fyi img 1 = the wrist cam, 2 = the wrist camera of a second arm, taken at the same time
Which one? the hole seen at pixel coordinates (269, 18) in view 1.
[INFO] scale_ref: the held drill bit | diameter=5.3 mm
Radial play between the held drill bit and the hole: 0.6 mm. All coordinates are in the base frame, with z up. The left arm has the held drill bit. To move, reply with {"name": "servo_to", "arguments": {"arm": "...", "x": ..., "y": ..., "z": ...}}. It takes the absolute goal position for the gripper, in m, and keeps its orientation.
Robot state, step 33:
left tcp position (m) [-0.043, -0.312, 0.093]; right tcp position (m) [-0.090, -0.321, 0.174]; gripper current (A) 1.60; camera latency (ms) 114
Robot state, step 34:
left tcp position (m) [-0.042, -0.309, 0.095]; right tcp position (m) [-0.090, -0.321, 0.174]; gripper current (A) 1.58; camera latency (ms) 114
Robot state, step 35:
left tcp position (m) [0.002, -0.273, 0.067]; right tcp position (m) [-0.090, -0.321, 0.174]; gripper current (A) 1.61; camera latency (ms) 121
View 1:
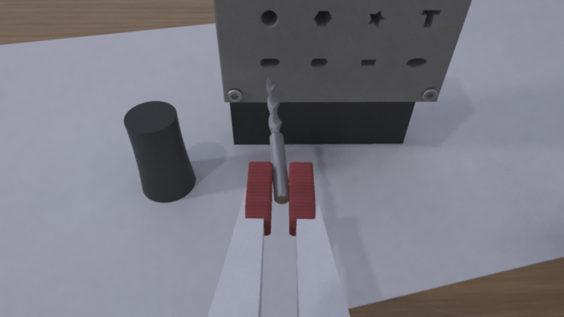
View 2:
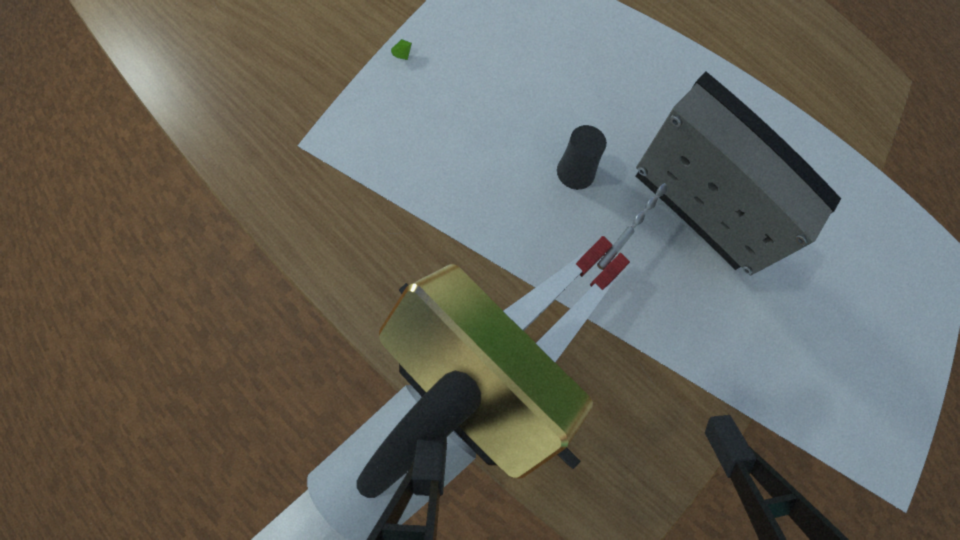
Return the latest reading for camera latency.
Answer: 121 ms

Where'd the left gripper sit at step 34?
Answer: [-0.042, -0.309, 0.095]

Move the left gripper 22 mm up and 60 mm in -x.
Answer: {"name": "servo_to", "arguments": {"arm": "left", "x": -0.058, "y": -0.273, "z": 0.089}}
